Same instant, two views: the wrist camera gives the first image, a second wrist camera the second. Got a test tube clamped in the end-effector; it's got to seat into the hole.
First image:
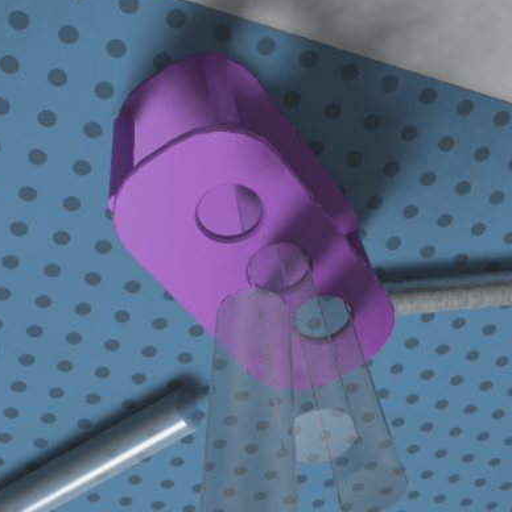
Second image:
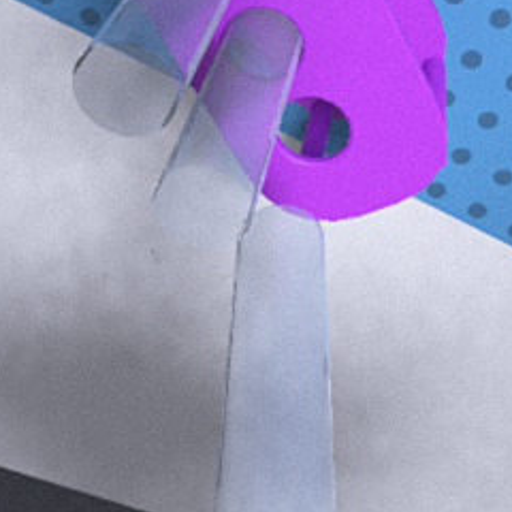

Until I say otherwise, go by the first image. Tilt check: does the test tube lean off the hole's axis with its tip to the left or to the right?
Right
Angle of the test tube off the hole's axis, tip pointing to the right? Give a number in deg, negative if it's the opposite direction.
7
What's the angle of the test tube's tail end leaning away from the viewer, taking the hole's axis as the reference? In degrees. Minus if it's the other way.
-1
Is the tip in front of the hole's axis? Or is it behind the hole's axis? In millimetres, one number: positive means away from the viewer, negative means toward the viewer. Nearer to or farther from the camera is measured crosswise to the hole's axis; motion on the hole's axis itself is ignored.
0.9
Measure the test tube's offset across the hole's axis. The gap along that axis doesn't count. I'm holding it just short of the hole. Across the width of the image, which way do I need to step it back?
To the left.
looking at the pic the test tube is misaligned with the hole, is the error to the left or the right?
to the right
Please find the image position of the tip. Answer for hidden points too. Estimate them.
[253, 314]
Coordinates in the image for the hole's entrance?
[230, 214]
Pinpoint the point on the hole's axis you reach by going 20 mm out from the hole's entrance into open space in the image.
[240, 273]
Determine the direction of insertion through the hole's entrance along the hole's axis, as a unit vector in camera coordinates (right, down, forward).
[-0.13, -0.52, 0.84]
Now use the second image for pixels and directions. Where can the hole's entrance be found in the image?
[311, 132]
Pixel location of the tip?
[280, 235]
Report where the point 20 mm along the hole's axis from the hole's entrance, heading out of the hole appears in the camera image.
[297, 198]
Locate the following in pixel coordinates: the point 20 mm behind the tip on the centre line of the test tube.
[278, 334]
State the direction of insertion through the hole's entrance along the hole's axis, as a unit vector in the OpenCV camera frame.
[0.13, -0.50, 0.86]
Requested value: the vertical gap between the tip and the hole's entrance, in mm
30.9
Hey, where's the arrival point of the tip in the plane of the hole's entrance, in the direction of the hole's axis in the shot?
[306, 127]
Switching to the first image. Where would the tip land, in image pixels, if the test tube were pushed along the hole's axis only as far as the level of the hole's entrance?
[235, 216]
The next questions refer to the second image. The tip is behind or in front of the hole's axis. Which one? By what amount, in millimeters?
0.7 mm in front
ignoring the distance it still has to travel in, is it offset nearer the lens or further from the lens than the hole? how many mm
nearer the lens, 0.7 mm
